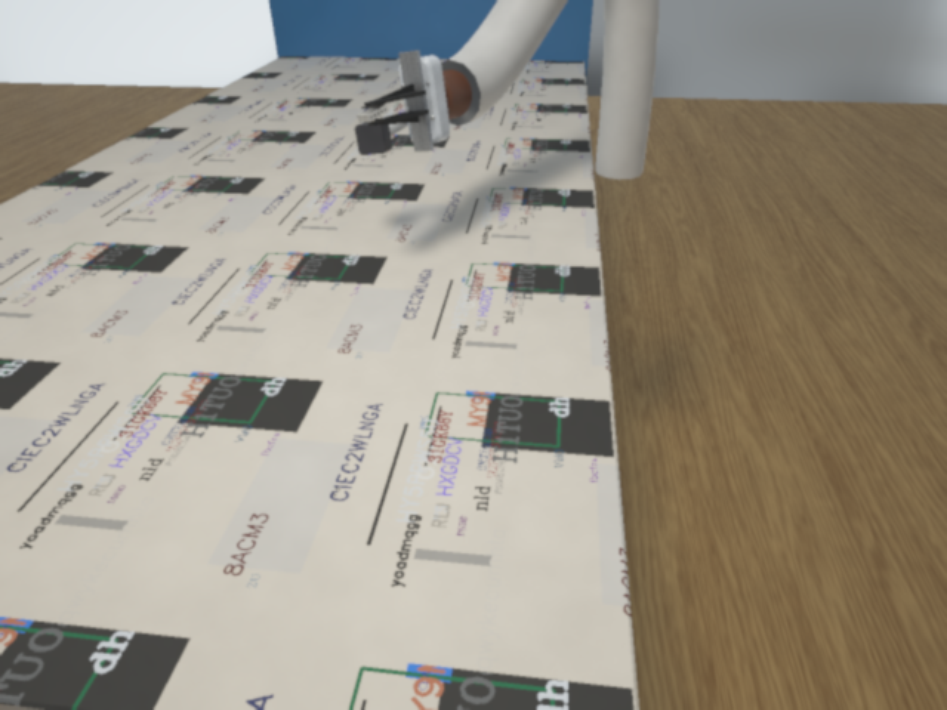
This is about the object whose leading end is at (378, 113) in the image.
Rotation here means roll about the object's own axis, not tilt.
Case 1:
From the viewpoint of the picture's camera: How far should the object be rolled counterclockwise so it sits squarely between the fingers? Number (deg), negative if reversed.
-15
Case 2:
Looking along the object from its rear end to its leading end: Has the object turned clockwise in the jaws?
Yes
